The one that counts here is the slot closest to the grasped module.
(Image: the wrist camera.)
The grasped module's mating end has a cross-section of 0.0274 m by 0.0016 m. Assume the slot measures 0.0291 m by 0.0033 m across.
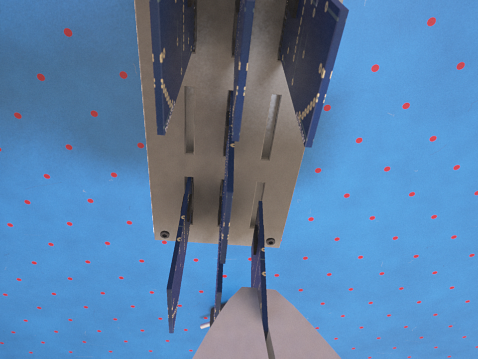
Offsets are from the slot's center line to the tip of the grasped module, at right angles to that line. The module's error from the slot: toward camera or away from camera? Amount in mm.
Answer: Away from camera, 1.0 mm.
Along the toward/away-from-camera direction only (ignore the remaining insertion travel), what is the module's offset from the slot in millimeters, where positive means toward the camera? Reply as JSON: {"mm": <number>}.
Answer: {"mm": -1.0}
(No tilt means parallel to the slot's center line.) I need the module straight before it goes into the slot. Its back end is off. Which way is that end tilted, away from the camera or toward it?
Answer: Toward the camera.
